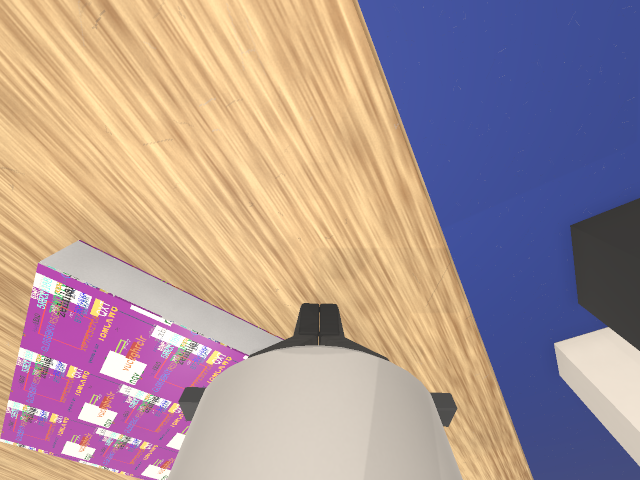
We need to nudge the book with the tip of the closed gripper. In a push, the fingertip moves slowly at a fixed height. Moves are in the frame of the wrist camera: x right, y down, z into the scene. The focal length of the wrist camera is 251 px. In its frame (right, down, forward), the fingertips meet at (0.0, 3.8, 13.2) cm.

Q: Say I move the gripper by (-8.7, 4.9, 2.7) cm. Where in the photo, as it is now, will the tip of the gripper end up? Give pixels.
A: (183, 376)

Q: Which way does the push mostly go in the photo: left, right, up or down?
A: left

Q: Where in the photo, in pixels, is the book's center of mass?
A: (137, 395)

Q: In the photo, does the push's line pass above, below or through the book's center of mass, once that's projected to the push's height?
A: Through it

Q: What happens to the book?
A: It slides along with almost no turn.

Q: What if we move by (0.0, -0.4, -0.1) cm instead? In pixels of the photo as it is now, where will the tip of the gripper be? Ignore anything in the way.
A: (319, 306)

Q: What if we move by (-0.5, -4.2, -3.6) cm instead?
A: (306, 228)

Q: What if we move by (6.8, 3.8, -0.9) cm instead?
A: (457, 393)

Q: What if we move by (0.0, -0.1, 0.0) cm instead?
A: (318, 310)

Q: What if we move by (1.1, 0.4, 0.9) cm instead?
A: (339, 314)
